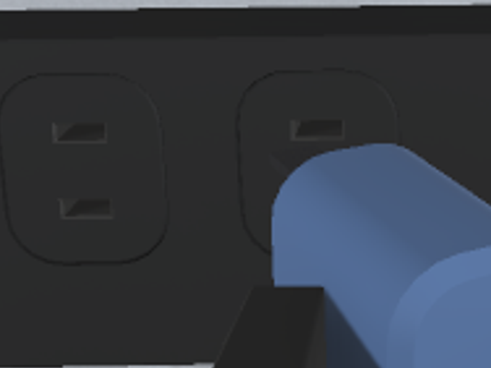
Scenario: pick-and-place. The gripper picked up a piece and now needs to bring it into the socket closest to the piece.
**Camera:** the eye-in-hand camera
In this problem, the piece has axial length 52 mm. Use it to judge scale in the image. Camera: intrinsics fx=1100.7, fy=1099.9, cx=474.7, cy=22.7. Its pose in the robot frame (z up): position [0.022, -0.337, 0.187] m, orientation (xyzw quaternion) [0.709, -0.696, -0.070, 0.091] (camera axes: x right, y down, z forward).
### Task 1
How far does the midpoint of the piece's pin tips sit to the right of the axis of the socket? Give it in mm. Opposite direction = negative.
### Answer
-2.2
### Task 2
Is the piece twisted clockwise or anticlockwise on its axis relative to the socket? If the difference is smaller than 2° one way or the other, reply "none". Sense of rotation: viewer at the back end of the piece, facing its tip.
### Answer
none
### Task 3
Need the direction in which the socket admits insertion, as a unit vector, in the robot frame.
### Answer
[0.00, 0.00, -1.00]
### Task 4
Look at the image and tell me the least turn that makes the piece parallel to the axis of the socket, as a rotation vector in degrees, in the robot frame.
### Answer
[-28, 0, 0]
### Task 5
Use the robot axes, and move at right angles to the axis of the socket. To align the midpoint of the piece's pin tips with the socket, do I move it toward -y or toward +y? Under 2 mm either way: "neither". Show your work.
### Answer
Move to the right ≈ 2.2 mm, along [-0.31, -0.95, 0.00]
Move further from the camera ≈ 5.8 mm, along [-0.95, 0.31, 0.00]
y: 2.2 × -0.95 + 5.8 × 0.31 = -0.3 mm
Final answer: neither
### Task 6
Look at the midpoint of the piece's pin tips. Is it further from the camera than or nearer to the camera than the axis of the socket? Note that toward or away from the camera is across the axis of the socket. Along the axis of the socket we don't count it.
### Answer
Nearer
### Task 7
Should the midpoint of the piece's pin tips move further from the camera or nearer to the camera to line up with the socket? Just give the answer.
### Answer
Further
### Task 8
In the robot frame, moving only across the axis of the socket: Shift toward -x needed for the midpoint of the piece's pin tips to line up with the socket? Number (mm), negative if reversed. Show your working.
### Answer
Move to the right ≈ 2.2 mm, along [-0.31, -0.95, 0.00]
Move further from the camera ≈ 5.8 mm, along [-0.95, 0.31, 0.00]
x: 2.2 × -0.31 + 5.8 × -0.95 = -6.2 mm
Final answer: 6.2
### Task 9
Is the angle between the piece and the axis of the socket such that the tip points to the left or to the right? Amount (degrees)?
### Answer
27° left
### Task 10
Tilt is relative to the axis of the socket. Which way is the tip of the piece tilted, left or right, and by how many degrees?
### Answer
Left, 27 degrees
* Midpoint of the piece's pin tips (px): (293, 197)
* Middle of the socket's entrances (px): (319, 167)
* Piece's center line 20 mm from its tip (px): (353, 255)
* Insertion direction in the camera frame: [-0.03, -0.23, 0.97]
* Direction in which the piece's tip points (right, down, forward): [-0.49, -0.21, 0.84]
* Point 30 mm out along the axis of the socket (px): (294, 247)
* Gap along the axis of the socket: 27.9 mm
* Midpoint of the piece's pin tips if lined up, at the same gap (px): (296, 241)
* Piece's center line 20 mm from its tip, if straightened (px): (269, 264)
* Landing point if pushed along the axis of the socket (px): (316, 130)
